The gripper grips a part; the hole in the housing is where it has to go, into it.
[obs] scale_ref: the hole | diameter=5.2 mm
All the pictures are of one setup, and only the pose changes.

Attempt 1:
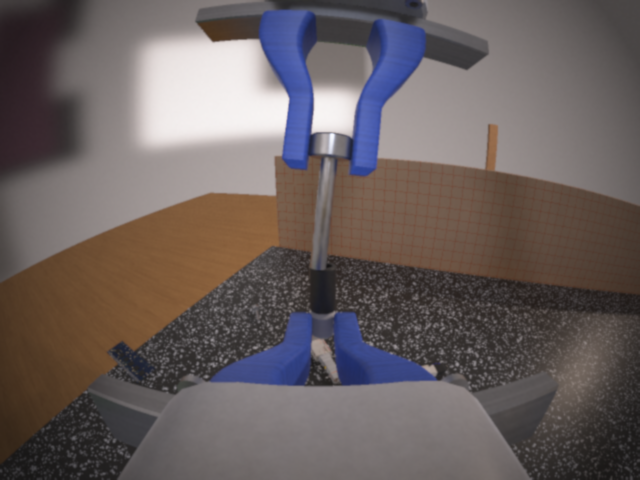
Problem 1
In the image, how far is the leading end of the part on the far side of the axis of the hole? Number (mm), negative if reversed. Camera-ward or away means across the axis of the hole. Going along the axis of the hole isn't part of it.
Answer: -4
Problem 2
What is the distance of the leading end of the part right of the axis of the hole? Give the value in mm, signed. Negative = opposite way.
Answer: -1
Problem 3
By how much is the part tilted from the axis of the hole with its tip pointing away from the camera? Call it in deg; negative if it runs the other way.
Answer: -1
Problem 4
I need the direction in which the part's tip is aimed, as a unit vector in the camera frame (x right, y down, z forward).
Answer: [-0.10, 0.97, 0.20]
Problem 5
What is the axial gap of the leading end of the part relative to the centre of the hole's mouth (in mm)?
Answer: 1

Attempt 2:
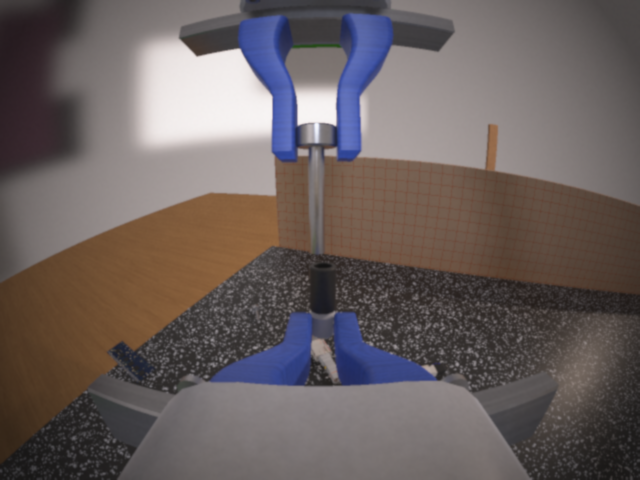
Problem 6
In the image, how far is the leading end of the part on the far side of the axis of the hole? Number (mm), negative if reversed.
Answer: 0
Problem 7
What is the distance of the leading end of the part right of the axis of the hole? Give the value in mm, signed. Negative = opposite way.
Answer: -2
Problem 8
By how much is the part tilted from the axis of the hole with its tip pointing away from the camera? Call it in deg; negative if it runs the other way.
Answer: 0
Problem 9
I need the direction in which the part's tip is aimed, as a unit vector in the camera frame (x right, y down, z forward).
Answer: [0.00, 0.98, 0.22]
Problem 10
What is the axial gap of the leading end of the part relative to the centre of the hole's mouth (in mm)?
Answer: 4

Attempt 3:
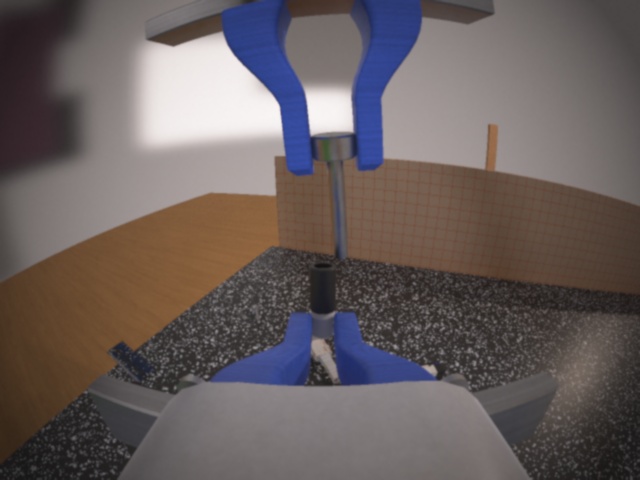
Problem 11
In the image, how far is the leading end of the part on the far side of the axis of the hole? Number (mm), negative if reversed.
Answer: 4
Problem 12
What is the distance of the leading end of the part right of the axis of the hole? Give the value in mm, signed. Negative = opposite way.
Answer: 5
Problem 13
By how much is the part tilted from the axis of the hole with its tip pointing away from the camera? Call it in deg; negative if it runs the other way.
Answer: 17
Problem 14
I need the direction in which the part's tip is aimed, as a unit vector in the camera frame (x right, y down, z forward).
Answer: [0.09, 0.87, 0.49]
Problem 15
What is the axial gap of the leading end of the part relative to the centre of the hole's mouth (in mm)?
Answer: 2

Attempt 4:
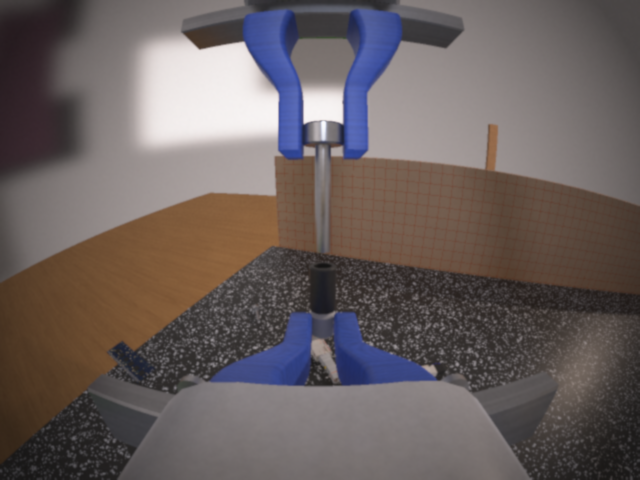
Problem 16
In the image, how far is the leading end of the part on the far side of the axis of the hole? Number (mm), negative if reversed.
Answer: 0
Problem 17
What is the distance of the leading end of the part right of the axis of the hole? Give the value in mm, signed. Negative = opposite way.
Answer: 0
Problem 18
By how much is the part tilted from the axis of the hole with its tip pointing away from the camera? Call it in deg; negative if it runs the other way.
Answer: 0
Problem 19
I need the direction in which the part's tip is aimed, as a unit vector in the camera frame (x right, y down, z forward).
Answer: [0.00, 0.98, 0.21]
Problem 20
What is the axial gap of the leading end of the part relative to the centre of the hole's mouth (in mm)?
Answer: 4

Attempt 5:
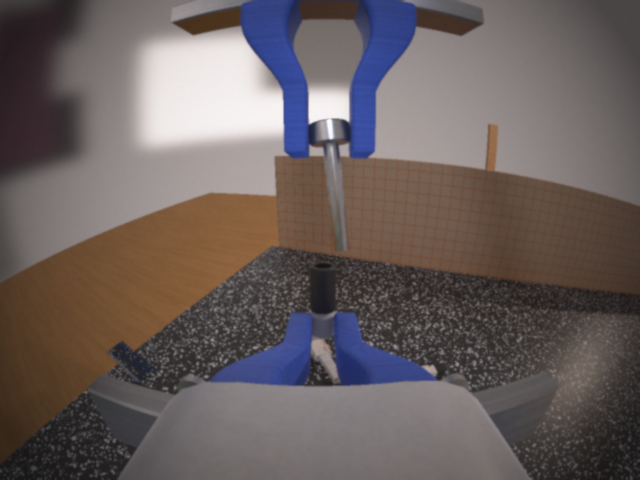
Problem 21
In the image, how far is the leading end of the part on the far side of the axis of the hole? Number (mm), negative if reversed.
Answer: 0
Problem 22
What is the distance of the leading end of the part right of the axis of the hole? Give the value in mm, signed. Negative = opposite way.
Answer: 5
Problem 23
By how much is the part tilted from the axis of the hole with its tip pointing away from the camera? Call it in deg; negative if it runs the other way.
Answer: -1
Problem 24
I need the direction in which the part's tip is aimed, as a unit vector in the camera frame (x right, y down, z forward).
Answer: [0.11, 0.97, 0.20]
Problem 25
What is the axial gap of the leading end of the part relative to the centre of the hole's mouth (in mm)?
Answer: 5

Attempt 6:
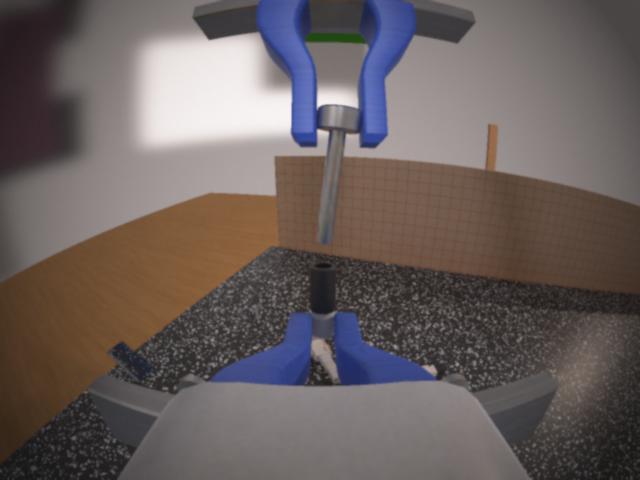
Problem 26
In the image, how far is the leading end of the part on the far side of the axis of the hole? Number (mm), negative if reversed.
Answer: -3
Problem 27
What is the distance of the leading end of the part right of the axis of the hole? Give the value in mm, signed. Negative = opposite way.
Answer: 0
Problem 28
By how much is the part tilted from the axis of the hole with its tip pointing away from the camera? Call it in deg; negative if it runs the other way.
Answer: 5
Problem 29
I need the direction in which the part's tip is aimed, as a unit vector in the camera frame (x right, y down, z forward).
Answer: [-0.11, 0.94, 0.31]
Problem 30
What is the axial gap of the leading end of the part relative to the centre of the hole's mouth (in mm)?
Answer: 8

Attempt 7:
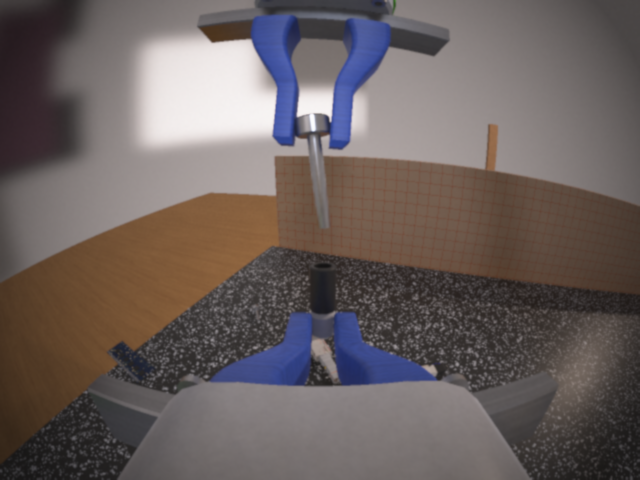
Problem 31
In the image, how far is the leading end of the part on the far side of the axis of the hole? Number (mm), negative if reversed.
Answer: 11
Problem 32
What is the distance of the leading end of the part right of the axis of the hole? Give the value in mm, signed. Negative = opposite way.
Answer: 0
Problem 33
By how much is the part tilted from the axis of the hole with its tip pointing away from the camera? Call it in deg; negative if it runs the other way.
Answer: 0
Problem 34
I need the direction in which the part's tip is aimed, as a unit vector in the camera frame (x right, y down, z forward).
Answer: [0.11, 0.97, 0.21]
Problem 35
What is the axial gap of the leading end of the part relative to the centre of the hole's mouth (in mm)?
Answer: 9

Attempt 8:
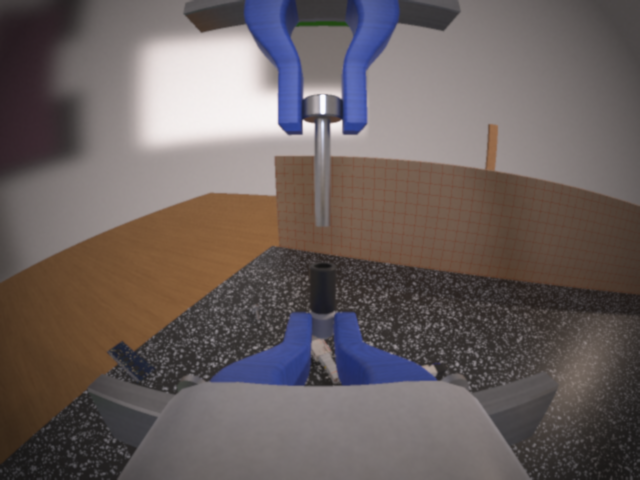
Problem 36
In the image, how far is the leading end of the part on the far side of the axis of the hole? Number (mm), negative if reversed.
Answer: 0
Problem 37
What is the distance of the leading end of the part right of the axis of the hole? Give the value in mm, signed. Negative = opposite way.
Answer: 0
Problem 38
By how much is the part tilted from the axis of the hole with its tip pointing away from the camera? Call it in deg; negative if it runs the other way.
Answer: 0
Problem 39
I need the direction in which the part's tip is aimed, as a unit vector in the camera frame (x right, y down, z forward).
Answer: [0.00, 0.98, 0.22]
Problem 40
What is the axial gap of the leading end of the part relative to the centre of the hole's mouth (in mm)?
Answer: 12
